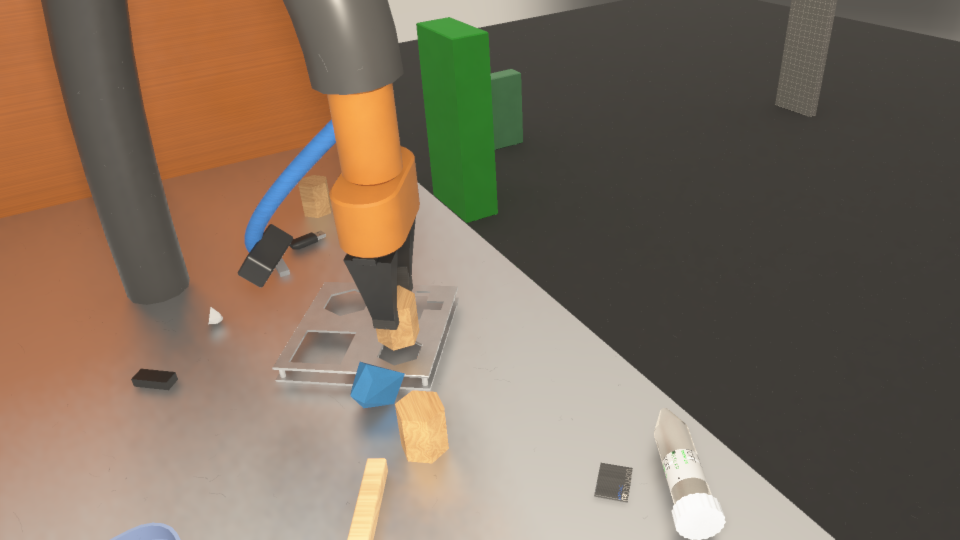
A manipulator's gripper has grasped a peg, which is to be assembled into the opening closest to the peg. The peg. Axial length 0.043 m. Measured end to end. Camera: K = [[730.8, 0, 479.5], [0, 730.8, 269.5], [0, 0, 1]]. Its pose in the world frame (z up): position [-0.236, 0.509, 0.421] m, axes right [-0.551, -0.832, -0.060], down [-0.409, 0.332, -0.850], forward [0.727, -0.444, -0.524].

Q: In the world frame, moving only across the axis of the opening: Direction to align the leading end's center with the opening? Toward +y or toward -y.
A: +y
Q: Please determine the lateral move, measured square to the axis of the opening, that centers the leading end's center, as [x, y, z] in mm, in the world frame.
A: [-6.4, 3.9, 0.0]
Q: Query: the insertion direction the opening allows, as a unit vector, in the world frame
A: [0.00, 0.00, -1.00]
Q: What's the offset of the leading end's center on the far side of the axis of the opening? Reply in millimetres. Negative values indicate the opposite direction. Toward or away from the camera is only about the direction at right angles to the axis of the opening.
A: 7
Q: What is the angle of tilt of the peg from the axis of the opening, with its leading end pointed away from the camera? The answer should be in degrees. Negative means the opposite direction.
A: 6
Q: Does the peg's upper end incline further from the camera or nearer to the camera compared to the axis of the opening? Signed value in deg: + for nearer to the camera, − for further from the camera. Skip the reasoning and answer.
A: 6
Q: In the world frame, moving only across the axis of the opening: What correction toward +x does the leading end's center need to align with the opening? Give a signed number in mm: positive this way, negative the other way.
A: -6
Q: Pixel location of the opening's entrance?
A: (399, 350)
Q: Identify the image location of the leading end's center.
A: (399, 335)
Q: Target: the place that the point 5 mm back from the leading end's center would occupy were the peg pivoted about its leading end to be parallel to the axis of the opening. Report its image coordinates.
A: (398, 331)
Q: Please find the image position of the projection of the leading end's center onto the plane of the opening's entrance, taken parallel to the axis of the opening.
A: (400, 345)
